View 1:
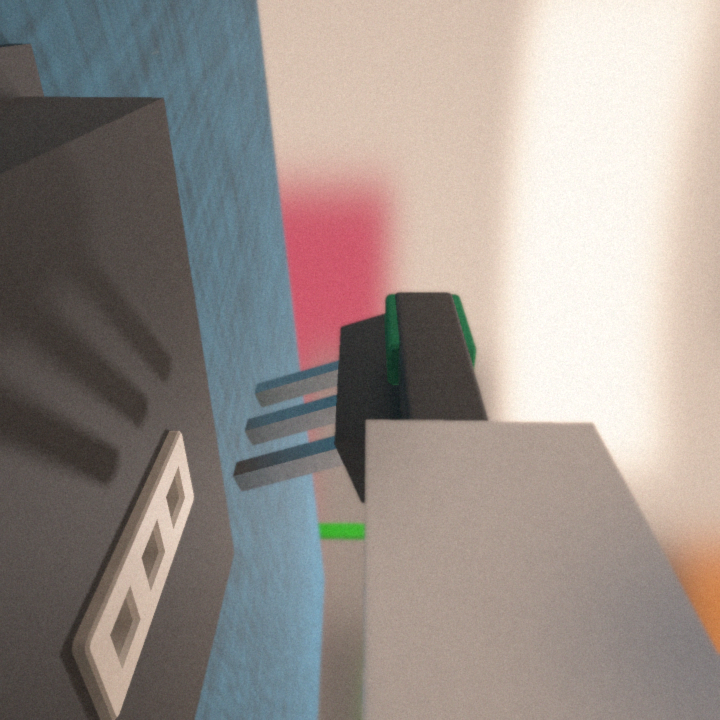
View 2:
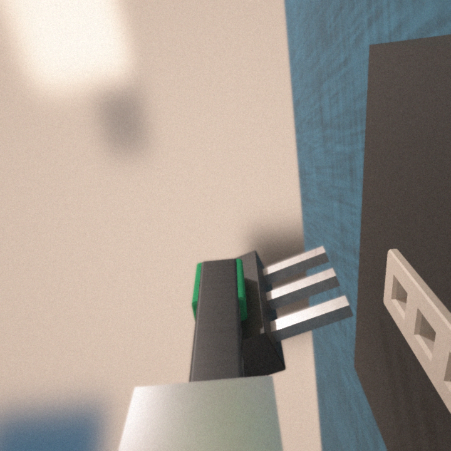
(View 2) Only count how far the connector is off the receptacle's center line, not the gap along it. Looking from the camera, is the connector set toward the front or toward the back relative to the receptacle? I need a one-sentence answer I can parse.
It is set toward the back.
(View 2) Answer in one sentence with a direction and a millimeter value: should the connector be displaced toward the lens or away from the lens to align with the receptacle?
It should be displaced 21.8 mm toward the lens.
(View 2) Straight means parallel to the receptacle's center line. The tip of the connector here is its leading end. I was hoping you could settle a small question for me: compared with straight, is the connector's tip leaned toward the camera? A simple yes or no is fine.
Yes
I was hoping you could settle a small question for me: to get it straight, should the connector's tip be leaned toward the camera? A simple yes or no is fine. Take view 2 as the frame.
No
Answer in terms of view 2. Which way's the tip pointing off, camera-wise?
Toward the camera.
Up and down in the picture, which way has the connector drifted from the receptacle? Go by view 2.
Up
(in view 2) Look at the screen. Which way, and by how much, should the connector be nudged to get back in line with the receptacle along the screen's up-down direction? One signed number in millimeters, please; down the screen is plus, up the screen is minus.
+14.5 mm
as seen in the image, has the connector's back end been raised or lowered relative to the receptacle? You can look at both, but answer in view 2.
it's been lowered.
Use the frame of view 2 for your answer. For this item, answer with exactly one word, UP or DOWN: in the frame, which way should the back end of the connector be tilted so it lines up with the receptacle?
UP
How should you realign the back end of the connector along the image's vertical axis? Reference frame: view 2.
Tilt it up
